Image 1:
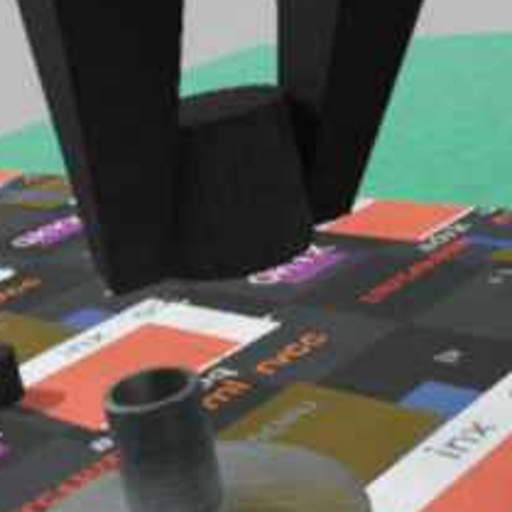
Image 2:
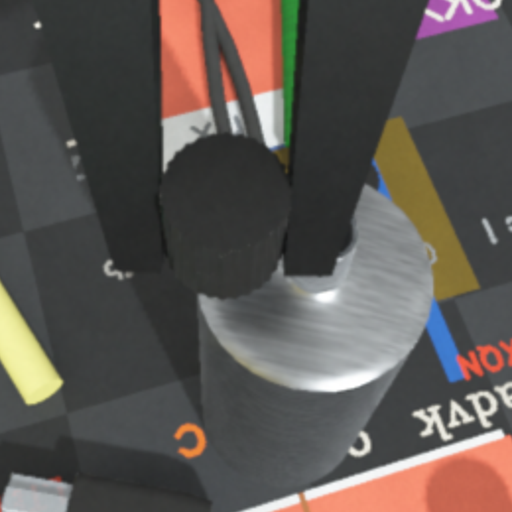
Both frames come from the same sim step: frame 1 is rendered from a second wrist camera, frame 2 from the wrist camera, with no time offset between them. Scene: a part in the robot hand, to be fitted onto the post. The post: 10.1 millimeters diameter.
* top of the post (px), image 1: (150,386)
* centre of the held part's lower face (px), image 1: (239,252)
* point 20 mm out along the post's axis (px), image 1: (106,198)
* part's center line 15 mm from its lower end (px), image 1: (211,119)
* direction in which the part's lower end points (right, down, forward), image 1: [0.20, 0.95, 0.26]
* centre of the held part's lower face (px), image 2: (223,244)
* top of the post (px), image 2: (325,230)
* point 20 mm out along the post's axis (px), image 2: (342,166)
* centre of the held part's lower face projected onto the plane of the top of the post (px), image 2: (223,266)
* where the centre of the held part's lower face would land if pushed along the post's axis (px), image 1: (253,320)

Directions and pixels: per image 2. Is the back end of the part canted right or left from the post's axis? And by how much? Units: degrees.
0°

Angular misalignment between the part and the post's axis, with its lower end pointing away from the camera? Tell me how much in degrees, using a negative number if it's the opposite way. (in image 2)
0

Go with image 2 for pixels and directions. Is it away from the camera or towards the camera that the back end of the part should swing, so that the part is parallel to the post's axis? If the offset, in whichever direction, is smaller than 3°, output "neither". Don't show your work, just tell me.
neither

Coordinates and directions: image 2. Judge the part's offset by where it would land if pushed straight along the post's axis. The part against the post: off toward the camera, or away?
toward the camera

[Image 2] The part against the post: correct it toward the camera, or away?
away
